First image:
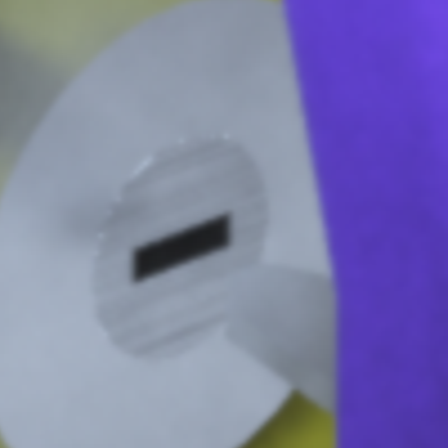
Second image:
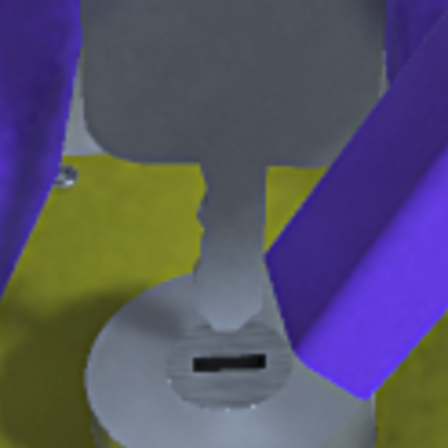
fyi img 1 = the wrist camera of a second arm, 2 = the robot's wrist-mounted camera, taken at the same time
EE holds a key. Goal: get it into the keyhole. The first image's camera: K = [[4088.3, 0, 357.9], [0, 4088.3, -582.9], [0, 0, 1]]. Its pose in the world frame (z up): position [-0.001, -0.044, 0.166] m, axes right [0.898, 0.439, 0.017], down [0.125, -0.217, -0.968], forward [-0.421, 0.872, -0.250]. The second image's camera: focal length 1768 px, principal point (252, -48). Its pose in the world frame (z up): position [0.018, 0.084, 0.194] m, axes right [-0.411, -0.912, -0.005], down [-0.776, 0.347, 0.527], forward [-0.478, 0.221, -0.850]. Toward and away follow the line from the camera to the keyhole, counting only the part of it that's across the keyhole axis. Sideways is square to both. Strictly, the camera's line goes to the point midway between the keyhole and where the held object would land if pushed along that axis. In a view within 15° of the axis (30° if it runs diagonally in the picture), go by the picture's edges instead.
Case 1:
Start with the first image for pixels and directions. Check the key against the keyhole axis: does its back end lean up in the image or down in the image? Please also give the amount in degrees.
Down, 6°
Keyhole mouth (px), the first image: (181, 247)
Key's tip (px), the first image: (244, 281)
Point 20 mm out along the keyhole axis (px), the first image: (432, 375)
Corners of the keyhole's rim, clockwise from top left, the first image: (130, 249), (231, 210), (230, 245), (130, 285)
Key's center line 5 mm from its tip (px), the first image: (299, 320)
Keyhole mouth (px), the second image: (229, 363)
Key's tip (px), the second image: (226, 324)
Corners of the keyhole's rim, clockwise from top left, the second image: (193, 357), (265, 354), (265, 369), (192, 372)
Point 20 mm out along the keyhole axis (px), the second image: (213, 213)
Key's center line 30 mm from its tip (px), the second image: (231, 75)
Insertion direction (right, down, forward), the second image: [0.07, 0.85, 0.53]
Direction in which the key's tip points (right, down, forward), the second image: [-0.03, 0.88, 0.48]
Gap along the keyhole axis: 5.4 mm
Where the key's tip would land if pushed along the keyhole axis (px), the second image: (229, 363)
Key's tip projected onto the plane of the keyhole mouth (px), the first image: (180, 248)
